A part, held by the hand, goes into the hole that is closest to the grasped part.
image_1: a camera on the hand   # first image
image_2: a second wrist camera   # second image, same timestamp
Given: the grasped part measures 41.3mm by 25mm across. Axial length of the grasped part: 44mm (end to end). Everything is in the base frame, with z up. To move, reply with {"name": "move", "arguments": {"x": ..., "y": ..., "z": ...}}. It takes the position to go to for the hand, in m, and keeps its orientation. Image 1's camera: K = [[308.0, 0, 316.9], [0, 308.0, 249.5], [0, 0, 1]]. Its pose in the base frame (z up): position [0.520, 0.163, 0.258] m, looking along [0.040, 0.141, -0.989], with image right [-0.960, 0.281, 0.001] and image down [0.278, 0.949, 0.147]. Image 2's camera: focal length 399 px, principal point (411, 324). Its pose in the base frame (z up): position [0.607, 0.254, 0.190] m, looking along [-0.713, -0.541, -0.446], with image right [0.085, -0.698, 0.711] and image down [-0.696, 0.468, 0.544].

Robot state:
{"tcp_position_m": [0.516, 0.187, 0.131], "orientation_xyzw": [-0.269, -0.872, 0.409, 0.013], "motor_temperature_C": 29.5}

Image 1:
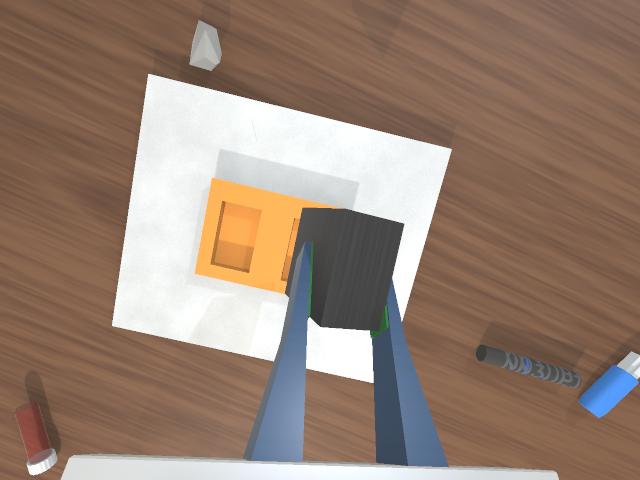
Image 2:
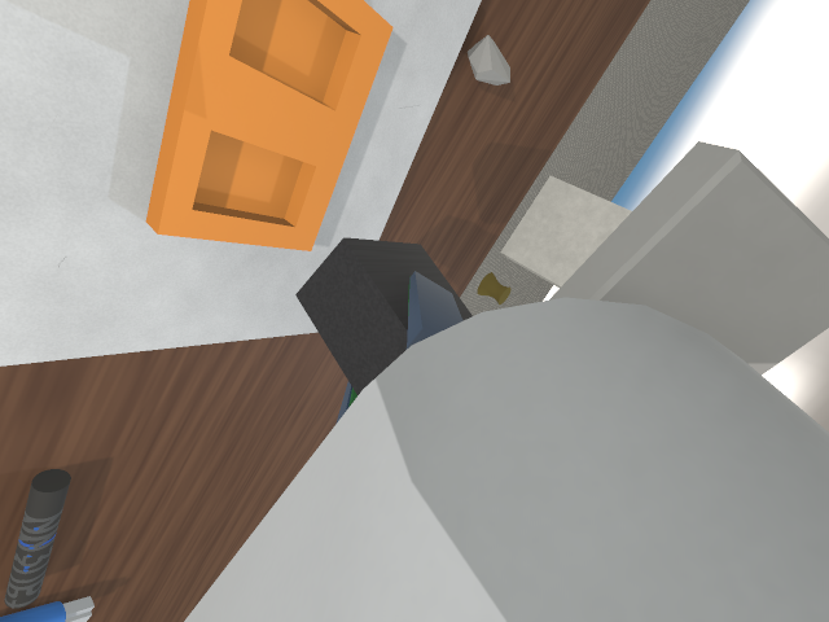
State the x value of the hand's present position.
0.516 m
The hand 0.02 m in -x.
{"name": "move", "arguments": {"x": 0.496, "y": 0.187, "z": 0.131}}
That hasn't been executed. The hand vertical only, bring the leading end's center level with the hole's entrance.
{"name": "move", "arguments": {"x": 0.516, "y": 0.187, "z": 0.081}}
